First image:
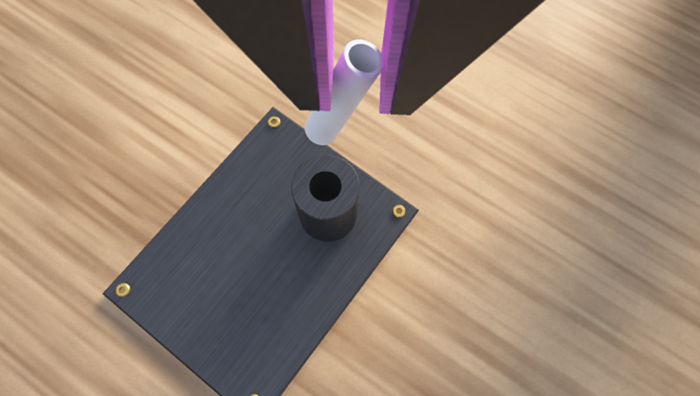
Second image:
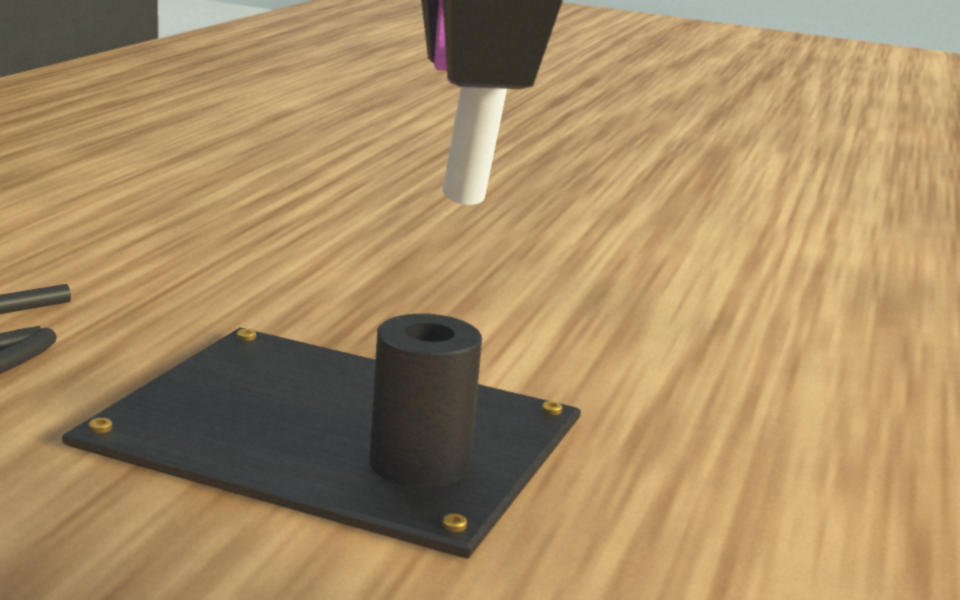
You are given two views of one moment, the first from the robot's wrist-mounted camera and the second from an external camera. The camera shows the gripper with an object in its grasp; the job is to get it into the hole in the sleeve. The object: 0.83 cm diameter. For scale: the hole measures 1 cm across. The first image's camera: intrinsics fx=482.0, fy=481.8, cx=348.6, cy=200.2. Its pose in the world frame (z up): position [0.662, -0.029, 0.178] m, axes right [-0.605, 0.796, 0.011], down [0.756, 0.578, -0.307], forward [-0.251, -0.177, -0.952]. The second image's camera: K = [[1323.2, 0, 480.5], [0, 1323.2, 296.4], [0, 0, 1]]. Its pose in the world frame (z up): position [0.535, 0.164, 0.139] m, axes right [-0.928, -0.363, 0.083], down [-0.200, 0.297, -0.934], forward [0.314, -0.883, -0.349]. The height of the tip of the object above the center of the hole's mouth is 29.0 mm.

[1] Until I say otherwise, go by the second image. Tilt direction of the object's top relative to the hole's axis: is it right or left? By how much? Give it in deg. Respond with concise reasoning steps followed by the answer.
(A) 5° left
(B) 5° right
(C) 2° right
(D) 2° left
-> Leading end at [463, 192]
20 mm back along its center line: [480, 102]
If it were straight, that would be at [471, 90]
The difference has a component of 9.5 px right
At about 5.37 px/mm, that's 9.5 / 5.37 = 1.8 mm
Its top leans asin(1.8 / 20) = 5° that way, so its leading end points left
Final answer: B
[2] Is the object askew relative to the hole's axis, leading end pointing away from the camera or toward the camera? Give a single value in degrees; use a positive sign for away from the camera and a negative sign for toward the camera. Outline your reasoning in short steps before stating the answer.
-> If it were straight, the object would be seen about 74° from end-on
It's seen about 58° from end-on
Its top leans 74 - 58 = 16° toward the camera, so its leading end points away from the camera
Final answer: +16
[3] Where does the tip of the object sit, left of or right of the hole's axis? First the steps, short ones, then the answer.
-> Leading end at [463, 192], hole at [429, 332]
Gap along the axis ≈ 29.0 mm
Pushed straight in, it lands at [452, 331]
Its miss has a component of 22.2 px right
Scale that way ≈ 4.99 px/mm
Offset = 22.2 / 4.99 = 4.4 mm
Final answer: right
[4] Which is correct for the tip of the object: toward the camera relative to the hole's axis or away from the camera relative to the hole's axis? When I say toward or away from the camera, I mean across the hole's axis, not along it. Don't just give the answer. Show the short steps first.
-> The second image: leading end at [463, 192], hole at [429, 332]
The first image: leading end at [321, 129], hole at [325, 186]
Let g be the gap along the axis, d the offset away from the second image's camera, and s the offset to the right in the second image
s ≈ 4.4 mm
In the second image it looks 27.4 mm out along the axis: 0.93 g + 0.38 d = 27.4
In the first image it looks 0.4 mm across the axis (right is positive): -0.92 d + 0.38 s = 0.4
Solving: g = 28.9 mm, d = 1.4 mm
Final answer: away
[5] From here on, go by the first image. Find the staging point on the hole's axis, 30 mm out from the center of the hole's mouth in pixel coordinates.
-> [321, 145]
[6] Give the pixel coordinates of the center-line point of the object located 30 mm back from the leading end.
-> [360, 63]
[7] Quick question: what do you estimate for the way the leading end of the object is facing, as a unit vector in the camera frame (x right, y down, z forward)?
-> [-0.31, 0.30, 0.90]
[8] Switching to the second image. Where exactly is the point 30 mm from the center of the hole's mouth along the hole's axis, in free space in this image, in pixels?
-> [440, 187]
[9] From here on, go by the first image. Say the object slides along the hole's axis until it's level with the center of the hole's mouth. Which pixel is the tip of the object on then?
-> [325, 172]
